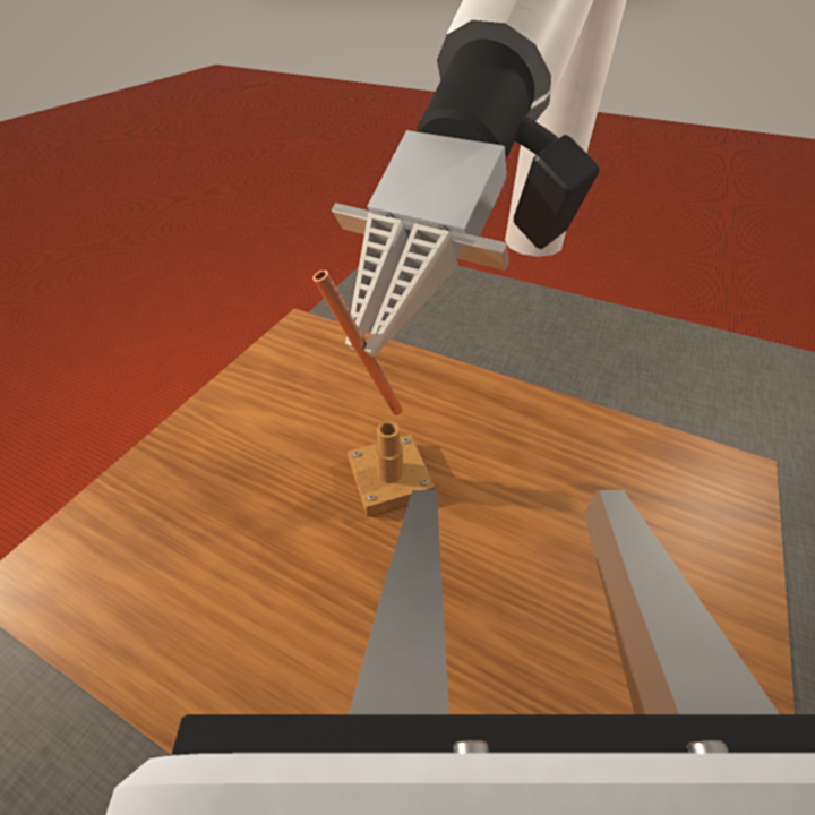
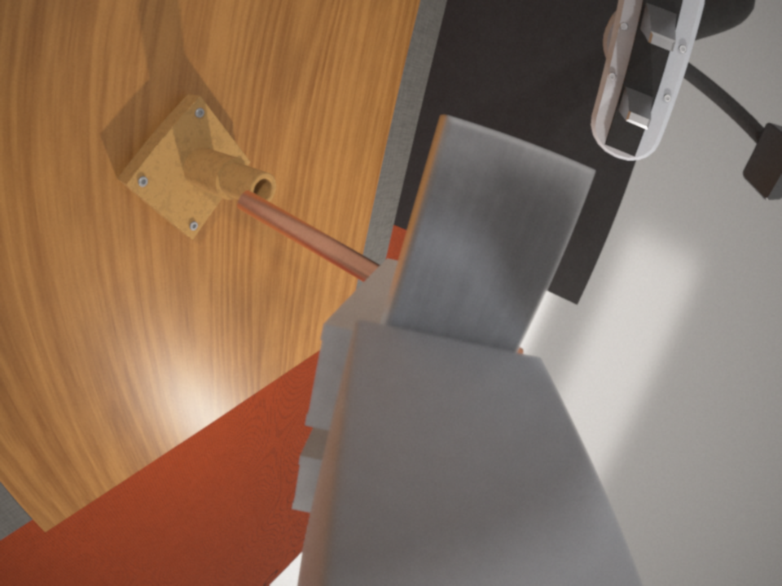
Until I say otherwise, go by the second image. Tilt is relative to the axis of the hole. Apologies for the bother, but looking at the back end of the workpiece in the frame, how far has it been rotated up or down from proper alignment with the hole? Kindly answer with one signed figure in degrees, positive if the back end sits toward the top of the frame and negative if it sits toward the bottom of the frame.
-6°
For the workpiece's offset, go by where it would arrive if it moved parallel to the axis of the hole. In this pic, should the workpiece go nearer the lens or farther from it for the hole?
Farther
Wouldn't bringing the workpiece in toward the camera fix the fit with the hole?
No
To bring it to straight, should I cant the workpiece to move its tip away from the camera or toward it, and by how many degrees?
Tip away from the camera, 18°
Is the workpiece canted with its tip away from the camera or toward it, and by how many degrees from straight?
Tip toward the camera, 18°
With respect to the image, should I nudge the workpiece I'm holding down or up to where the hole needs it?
up
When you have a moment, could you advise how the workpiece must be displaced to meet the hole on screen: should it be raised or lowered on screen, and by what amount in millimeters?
Raised, 6 mm
